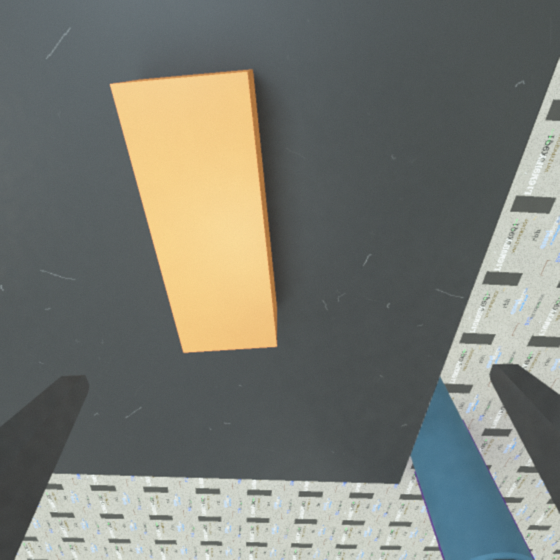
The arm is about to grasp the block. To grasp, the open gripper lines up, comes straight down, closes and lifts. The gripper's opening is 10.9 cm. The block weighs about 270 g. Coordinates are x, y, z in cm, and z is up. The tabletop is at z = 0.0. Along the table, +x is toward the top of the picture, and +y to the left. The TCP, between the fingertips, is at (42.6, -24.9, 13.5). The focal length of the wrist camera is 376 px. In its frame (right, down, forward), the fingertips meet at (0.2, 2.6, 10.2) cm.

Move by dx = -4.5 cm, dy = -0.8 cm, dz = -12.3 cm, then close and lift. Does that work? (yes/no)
no

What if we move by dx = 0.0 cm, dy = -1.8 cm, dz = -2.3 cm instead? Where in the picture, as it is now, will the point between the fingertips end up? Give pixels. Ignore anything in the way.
(342, 322)

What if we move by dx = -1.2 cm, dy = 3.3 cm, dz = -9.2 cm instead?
(216, 259)

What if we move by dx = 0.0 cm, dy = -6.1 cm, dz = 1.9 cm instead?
(556, 433)

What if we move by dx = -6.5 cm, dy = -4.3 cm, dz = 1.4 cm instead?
(418, 551)
